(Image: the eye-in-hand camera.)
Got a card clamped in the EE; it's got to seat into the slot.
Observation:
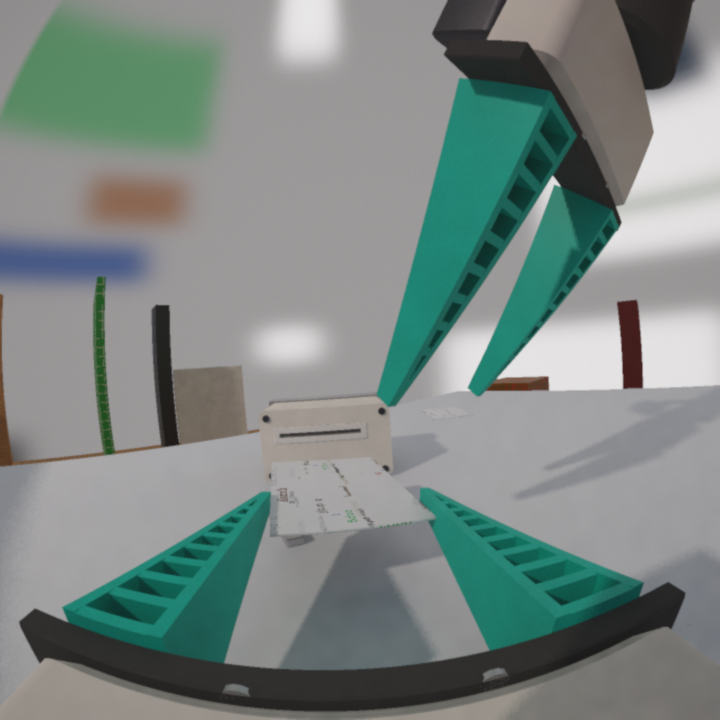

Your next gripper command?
Swing the card's rear end 9 degrees left, pivoting on its tip. Roll it 3 degrees counterclockwise, as seen from its rear end. Shift the card 3.4 mm left and 4.1 mm up in the image. Then slide it straight in.
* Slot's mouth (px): (319, 433)
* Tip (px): (322, 460)
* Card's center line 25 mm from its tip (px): (328, 474)
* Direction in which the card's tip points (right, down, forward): [-0.24, 0.02, 0.97]

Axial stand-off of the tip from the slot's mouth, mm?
Hard to tell from nearly end-on: roughly 50 to 75 mm. A look from the side would settle it.
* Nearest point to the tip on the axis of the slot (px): (315, 453)
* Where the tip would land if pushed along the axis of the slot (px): (325, 439)
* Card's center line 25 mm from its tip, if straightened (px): (320, 475)
